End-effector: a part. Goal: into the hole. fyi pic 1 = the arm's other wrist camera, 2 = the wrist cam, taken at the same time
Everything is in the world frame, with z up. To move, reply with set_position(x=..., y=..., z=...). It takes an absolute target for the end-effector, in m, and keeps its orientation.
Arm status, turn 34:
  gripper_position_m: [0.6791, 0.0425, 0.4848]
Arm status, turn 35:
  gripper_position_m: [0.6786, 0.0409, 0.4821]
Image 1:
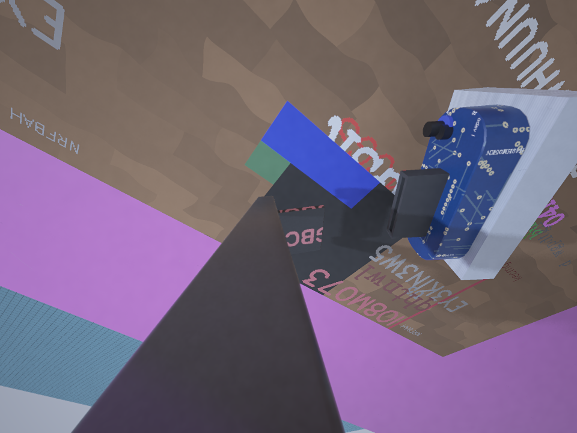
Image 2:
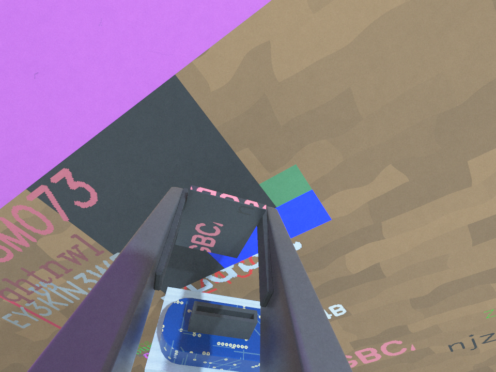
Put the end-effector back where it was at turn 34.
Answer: set_position(x=0.6791, y=0.0425, z=0.4848)
